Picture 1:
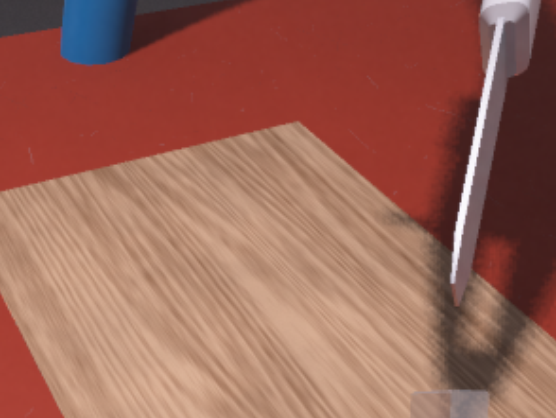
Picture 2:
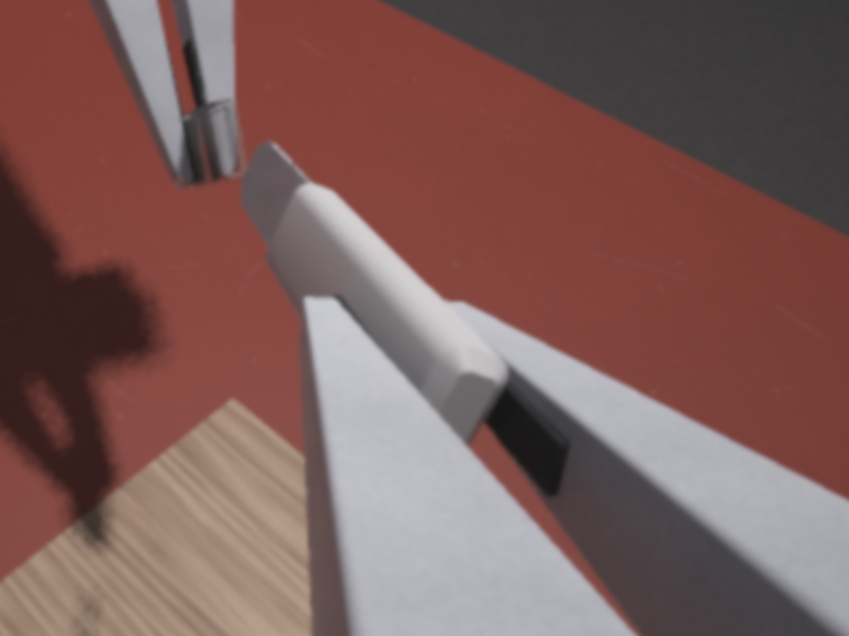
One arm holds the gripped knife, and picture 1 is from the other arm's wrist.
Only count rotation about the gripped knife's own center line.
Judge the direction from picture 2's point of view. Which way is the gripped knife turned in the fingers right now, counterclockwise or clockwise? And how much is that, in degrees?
18 deg clockwise

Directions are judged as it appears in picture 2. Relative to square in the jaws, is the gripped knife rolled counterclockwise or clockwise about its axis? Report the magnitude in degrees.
18 deg clockwise

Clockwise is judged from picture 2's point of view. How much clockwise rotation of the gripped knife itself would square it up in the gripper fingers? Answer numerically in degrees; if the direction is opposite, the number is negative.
-18

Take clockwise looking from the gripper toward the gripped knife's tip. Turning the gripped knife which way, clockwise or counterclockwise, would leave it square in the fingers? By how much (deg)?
18 deg counterclockwise
